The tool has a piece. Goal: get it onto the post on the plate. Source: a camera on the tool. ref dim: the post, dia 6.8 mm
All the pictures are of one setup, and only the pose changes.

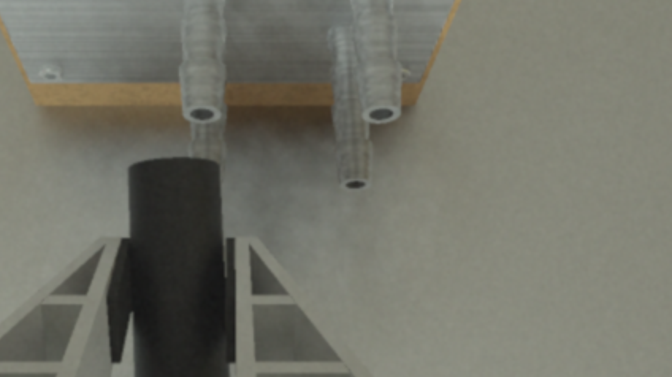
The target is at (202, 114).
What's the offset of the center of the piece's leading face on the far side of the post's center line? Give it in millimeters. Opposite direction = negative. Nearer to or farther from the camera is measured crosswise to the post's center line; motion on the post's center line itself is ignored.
0

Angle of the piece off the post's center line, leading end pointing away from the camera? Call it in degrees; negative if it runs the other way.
-14
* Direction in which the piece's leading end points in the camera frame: [-0.05, -0.99, 0.15]
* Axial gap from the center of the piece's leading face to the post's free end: 8 mm

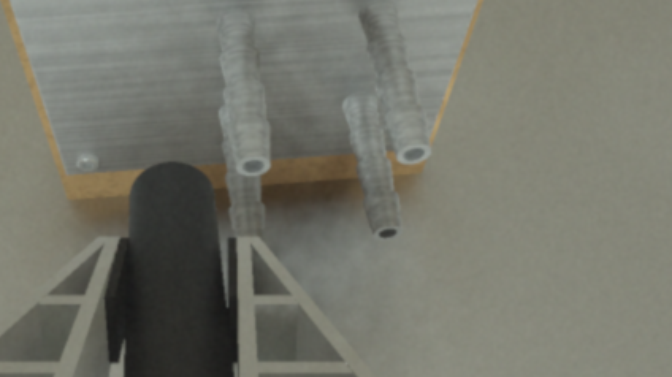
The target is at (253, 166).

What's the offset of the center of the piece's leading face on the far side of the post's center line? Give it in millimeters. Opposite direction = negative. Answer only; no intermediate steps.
-2

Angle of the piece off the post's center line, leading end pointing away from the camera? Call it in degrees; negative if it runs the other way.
22
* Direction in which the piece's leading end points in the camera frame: [-0.08, -0.58, 0.81]
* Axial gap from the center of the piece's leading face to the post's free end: 5 mm

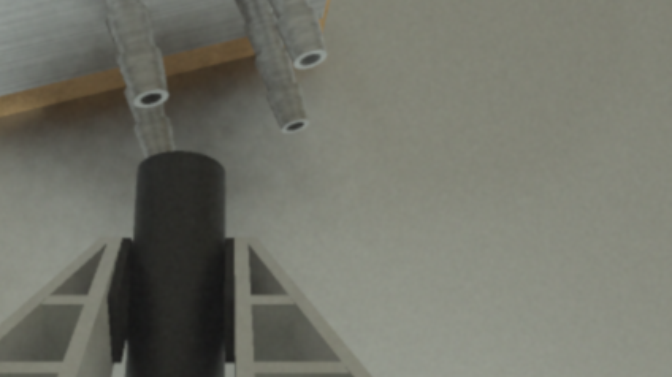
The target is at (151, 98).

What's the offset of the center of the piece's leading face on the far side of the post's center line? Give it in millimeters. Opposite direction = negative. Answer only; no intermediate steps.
-3

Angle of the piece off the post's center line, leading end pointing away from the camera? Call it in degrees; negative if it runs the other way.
8
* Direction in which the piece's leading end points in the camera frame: [0.00, -0.90, 0.44]
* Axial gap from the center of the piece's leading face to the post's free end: 13 mm

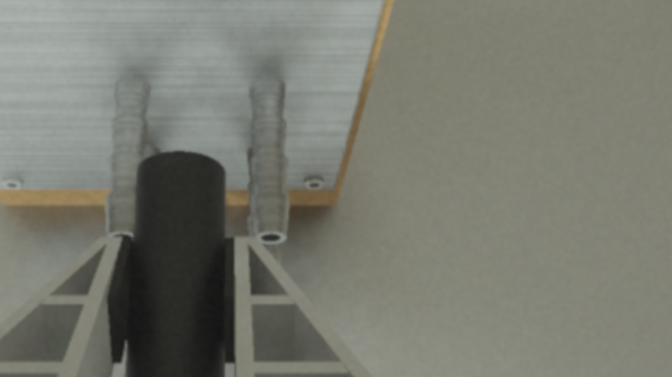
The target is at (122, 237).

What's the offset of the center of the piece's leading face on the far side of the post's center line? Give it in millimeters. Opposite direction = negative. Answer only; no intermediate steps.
-26

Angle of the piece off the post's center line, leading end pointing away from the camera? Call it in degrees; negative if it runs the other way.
0
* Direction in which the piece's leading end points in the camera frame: [0.00, -0.90, 0.44]
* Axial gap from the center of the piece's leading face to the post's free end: 0 mm

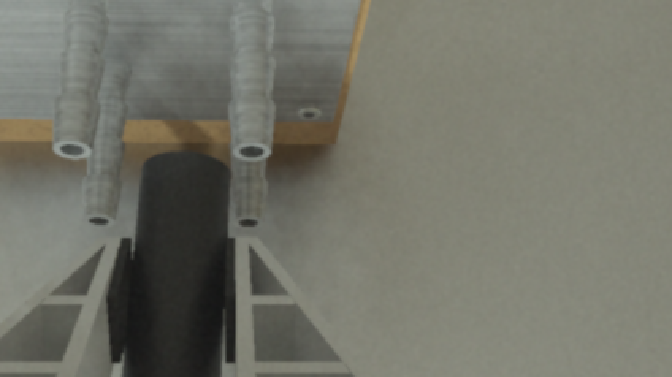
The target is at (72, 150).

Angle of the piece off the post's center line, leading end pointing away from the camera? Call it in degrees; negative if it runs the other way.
-2
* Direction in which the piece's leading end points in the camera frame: [0.04, -0.91, 0.41]
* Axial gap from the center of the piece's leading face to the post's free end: 2 mm

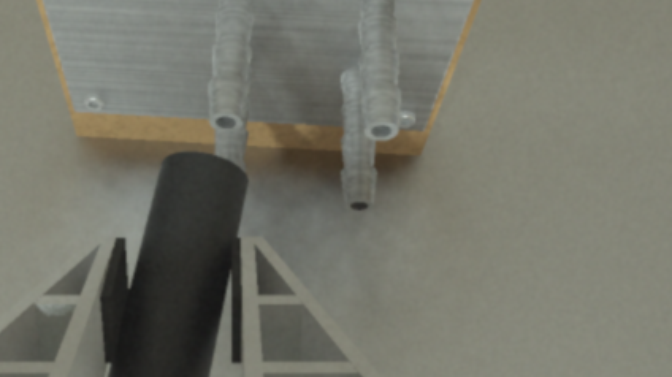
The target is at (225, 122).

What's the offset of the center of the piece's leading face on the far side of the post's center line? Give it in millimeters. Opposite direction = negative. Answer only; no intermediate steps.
-10

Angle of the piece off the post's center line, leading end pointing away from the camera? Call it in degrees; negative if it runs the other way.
-5
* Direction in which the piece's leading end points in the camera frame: [0.19, -0.89, 0.41]
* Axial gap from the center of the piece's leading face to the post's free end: 16 mm
